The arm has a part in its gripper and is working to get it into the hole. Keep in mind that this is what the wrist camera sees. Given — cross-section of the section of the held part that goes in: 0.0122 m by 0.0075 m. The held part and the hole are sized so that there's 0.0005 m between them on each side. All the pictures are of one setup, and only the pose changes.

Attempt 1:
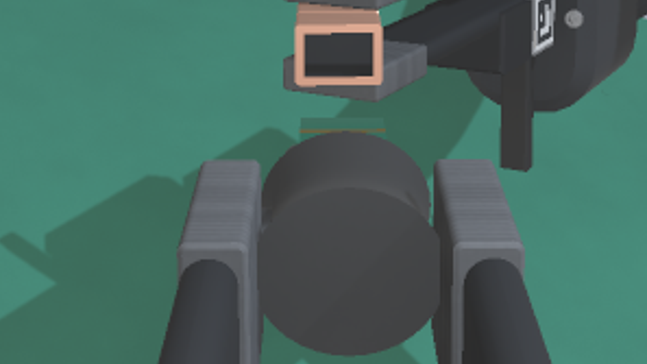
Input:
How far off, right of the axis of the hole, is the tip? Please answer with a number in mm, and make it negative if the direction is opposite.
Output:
0.0

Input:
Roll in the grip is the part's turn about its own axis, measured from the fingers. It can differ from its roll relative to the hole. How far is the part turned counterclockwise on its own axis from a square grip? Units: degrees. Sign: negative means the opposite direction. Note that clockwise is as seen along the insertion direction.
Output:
0

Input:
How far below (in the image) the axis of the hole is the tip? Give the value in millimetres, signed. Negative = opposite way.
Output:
+0.3
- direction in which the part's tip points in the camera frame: [0.00, -0.16, 0.99]

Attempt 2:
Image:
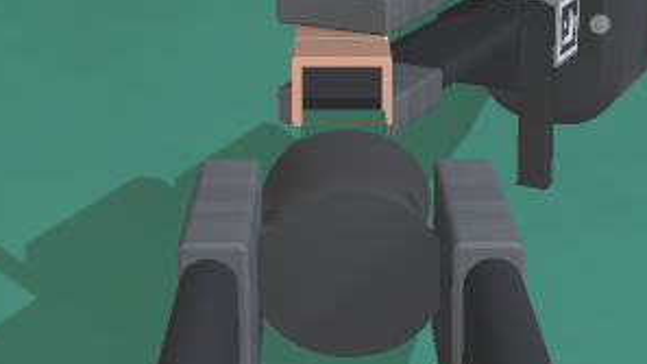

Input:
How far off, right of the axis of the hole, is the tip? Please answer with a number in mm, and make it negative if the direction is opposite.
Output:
0.0

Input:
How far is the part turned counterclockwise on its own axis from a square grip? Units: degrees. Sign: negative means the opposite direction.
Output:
0

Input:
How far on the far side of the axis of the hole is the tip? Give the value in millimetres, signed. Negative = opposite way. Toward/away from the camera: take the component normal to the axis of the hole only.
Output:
0.0
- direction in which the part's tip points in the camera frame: [0.01, -0.19, 0.98]

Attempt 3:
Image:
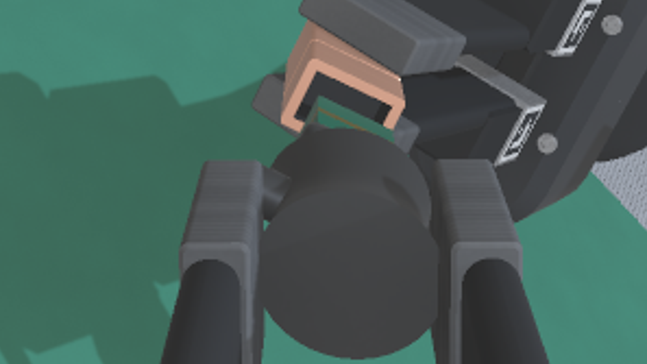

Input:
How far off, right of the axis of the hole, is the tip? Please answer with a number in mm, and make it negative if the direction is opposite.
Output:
+0.1

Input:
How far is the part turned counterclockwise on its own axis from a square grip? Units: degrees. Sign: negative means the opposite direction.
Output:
-27

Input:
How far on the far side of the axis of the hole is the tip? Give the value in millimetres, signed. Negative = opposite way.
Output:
0.0
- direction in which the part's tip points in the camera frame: [0.01, -0.19, 0.98]

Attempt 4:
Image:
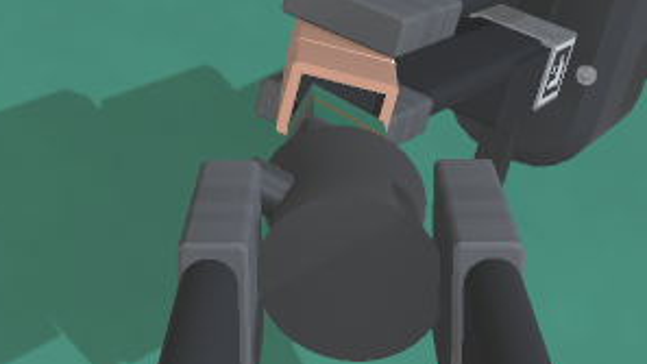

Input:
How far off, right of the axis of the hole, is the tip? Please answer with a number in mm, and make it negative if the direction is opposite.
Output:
-0.2

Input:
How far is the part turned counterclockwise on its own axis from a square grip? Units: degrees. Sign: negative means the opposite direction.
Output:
-30

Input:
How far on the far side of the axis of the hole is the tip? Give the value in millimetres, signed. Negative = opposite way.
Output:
-0.1
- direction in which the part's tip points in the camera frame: [-0.02, -0.23, 0.97]

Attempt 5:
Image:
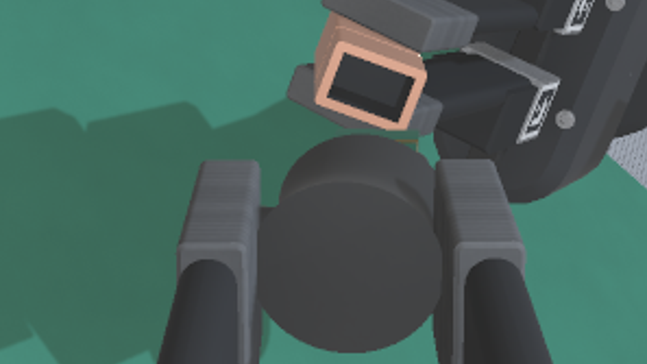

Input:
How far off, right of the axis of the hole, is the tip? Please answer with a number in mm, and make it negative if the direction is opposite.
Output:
-0.4

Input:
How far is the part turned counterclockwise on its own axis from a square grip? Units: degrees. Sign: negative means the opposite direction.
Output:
+1

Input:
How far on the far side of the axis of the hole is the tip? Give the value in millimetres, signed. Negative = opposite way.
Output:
+2.0
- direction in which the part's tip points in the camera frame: [0.12, -0.11, 0.99]

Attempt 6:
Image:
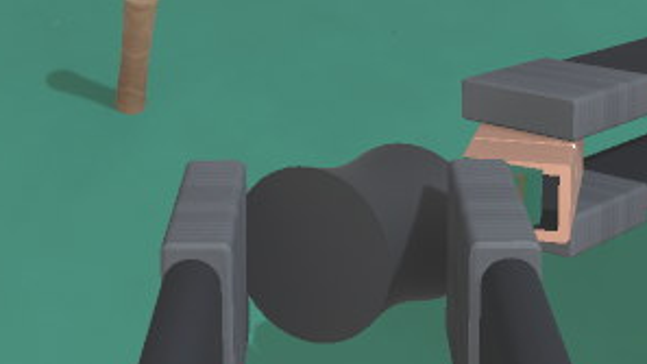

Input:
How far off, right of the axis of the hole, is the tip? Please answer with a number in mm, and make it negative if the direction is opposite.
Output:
-1.8

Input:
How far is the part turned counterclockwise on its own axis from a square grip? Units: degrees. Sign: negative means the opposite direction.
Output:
-3

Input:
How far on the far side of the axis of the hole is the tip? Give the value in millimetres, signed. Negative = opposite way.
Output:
-3.4
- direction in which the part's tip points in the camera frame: [0.57, 0.00, 0.82]

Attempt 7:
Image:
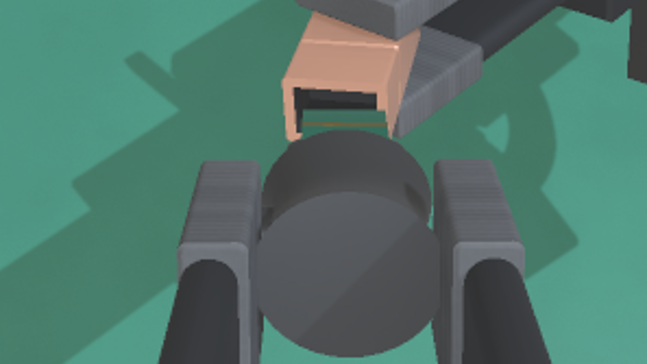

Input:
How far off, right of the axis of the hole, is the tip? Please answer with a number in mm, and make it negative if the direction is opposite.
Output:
+2.2

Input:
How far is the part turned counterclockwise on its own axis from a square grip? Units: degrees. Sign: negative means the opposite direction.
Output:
-1

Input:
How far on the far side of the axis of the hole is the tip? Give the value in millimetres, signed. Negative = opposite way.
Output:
-3.6
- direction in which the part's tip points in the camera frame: [0.01, -0.19, 0.98]
